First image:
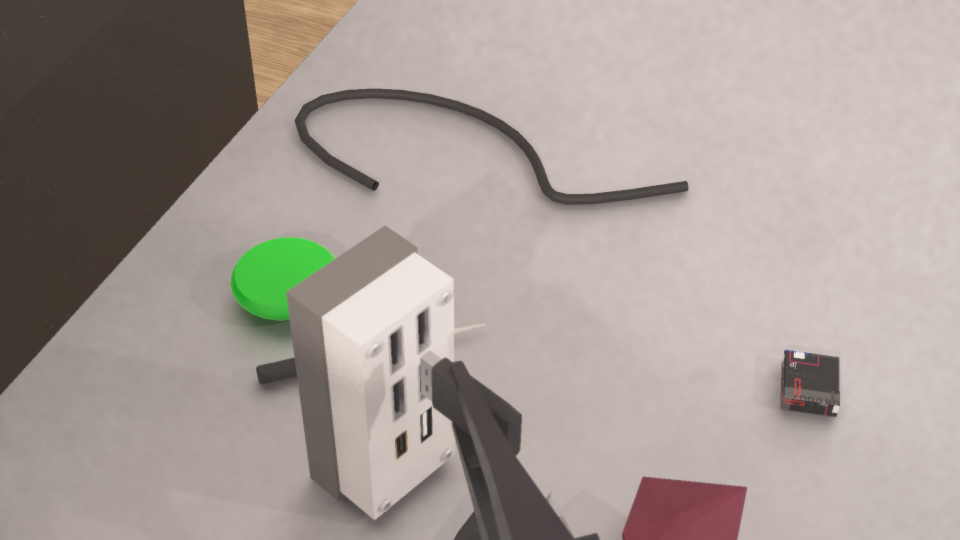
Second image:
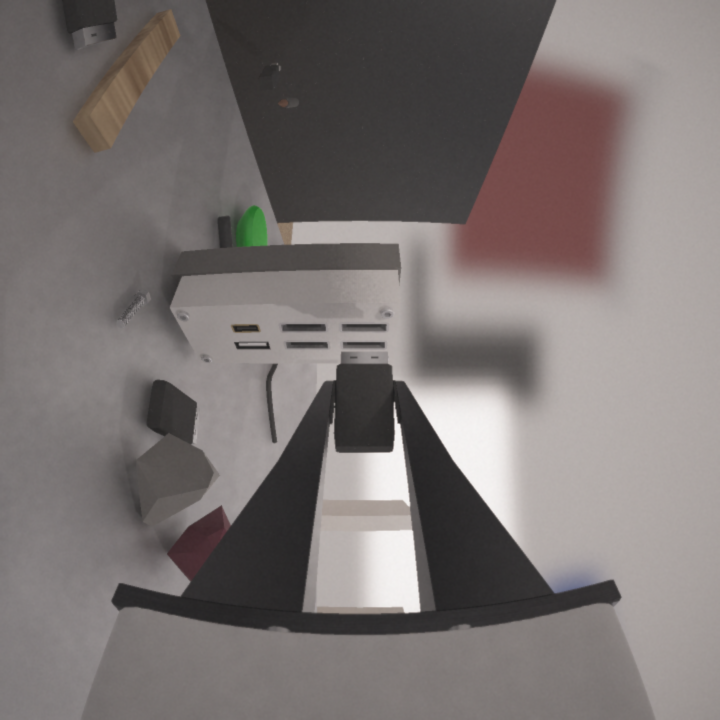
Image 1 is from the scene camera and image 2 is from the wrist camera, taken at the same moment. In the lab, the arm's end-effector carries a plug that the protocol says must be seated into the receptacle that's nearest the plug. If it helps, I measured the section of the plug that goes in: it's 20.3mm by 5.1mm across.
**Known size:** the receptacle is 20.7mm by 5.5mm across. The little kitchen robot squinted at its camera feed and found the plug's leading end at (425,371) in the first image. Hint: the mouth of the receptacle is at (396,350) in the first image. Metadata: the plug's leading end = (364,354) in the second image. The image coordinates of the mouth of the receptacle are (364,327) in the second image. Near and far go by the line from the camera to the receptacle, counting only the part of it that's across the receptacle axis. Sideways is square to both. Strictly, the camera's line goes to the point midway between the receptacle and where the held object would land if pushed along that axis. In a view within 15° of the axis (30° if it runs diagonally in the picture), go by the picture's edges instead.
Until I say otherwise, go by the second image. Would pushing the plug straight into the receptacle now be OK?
Yes. It's lined up and straight, so slide it straight in.

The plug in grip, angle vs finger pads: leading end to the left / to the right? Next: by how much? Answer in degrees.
0.2° right

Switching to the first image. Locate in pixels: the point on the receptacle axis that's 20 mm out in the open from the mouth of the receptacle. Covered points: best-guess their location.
(434,379)

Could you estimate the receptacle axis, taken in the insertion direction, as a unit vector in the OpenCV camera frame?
[-0.72, -0.49, 0.49]

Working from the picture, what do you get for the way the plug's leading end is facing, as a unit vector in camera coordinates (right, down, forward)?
[-0.72, -0.49, 0.48]

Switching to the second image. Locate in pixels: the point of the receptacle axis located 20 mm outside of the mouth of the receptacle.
(364,364)

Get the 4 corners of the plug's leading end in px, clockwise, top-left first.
(340,351), (387,351), (387,357), (341,357)

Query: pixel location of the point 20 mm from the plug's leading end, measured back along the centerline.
(364,394)

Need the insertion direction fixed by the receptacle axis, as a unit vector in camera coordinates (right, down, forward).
[0.00, -0.83, 0.55]

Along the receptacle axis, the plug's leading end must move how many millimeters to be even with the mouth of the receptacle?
15.0 mm

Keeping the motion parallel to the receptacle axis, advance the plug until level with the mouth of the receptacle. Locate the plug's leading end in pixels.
(364,327)

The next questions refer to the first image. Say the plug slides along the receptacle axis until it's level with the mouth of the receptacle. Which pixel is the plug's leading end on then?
(396,350)
